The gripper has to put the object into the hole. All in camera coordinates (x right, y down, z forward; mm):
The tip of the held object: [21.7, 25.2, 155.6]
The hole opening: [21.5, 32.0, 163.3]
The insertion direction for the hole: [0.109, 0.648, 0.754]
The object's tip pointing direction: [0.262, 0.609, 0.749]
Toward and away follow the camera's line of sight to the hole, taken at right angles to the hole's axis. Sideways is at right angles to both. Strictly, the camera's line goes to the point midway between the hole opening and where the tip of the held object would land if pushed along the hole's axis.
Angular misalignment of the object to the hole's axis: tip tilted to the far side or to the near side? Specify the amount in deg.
Far side, 2 degrees
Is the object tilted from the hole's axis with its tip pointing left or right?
Right
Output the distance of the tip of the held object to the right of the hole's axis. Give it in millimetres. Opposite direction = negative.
1.3
